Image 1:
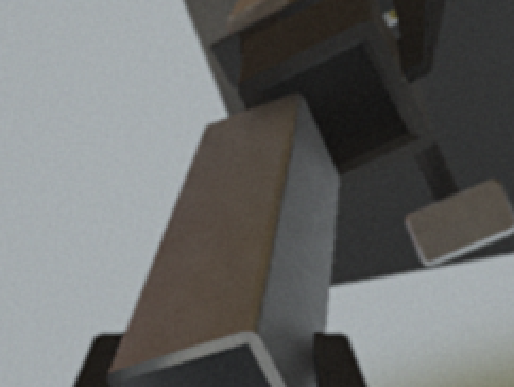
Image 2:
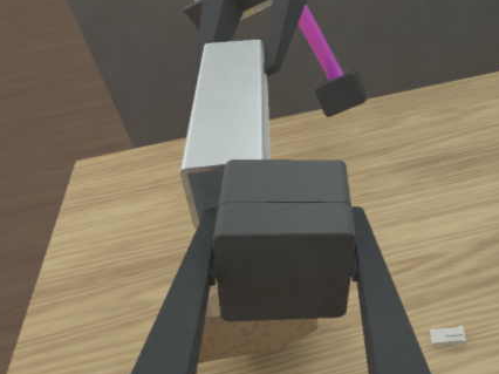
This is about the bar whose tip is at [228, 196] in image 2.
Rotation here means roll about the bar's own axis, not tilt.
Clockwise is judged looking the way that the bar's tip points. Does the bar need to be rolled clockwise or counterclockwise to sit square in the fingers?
Clockwise
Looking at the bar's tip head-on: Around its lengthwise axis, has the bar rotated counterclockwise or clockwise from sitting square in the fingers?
Clockwise
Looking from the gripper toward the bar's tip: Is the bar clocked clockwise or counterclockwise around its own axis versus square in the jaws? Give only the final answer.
Counterclockwise
